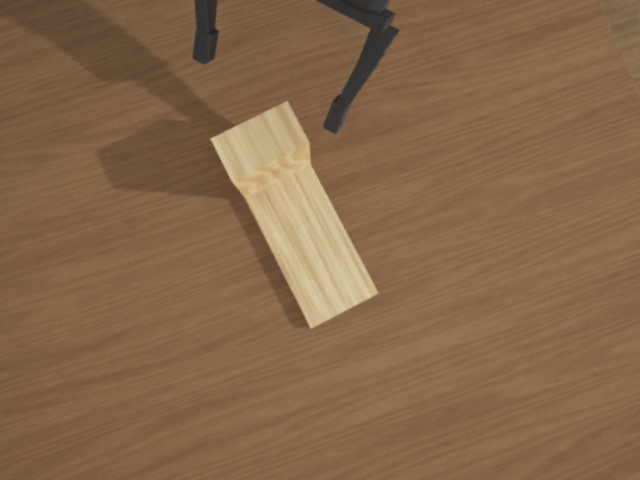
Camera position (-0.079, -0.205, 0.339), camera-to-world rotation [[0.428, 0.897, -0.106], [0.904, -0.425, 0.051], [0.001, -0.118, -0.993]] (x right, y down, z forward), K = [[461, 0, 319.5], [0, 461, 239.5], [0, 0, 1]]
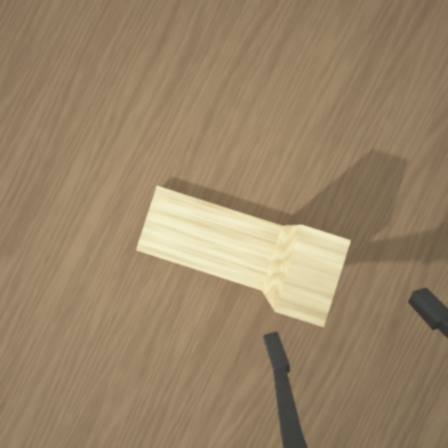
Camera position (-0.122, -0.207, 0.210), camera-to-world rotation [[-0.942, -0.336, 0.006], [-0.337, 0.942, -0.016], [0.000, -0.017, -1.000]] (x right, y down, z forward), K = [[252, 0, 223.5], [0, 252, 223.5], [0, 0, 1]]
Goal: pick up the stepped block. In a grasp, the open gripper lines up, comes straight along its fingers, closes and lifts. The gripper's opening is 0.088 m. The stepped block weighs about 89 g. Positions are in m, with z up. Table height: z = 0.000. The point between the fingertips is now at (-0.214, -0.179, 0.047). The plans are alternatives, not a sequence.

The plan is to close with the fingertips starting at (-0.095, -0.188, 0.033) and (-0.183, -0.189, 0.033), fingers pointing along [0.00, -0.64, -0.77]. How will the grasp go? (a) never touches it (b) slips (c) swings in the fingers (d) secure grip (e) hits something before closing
e

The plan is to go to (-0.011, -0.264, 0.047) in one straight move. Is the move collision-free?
No

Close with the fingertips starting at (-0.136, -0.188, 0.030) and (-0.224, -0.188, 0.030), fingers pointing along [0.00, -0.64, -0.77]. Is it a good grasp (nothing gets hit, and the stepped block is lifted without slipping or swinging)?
Yes.

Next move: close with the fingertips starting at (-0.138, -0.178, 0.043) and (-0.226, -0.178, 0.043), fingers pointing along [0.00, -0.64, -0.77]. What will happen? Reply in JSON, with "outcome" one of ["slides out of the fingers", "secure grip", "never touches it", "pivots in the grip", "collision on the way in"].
{"outcome": "secure grip"}

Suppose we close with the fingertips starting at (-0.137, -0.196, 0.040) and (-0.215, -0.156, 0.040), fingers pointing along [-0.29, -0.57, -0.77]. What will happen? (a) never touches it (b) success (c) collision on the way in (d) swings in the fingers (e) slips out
e

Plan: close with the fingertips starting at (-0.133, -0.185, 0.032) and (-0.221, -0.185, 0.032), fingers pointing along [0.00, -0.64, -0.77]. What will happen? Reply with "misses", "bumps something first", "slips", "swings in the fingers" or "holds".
holds

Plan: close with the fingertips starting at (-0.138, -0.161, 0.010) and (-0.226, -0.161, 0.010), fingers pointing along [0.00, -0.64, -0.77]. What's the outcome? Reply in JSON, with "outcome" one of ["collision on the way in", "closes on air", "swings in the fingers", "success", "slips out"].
{"outcome": "closes on air"}

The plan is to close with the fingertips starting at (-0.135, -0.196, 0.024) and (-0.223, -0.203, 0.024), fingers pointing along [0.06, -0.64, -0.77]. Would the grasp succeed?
Yes

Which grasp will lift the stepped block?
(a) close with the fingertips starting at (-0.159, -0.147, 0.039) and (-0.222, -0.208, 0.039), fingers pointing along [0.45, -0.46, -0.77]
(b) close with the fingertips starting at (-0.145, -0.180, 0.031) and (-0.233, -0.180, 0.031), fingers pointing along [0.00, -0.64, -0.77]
(b)

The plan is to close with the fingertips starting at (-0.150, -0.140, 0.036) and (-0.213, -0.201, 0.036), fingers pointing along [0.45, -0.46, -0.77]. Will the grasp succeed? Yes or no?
No
